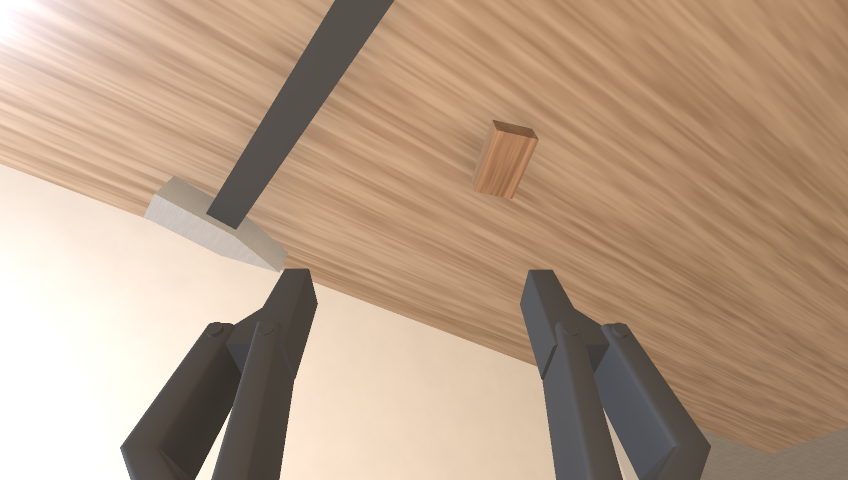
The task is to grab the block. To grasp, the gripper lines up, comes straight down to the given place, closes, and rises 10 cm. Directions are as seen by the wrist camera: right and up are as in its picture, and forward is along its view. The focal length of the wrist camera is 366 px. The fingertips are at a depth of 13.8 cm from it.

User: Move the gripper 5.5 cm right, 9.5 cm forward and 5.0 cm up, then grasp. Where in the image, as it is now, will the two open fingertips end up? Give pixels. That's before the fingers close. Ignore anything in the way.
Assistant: [445, 189] and [569, 190]

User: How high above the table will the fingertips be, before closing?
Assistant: 2.3 cm

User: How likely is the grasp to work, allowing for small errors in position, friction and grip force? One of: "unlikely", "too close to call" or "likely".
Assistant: unlikely

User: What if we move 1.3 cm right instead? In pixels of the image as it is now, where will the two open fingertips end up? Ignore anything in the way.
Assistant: [348, 287] and [558, 288]

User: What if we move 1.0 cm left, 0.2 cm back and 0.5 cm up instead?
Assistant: [286, 273] and [499, 274]

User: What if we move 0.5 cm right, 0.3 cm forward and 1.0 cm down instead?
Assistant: [329, 313] and [535, 314]

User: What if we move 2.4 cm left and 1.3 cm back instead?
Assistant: [231, 292] and [463, 292]

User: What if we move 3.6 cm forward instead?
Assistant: [336, 277] and [503, 278]

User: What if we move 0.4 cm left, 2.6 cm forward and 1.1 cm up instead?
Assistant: [322, 255] and [500, 256]

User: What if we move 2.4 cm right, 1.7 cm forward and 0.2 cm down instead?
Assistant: [382, 287] and [568, 288]

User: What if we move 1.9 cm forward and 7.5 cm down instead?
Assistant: [326, 458] and [512, 458]
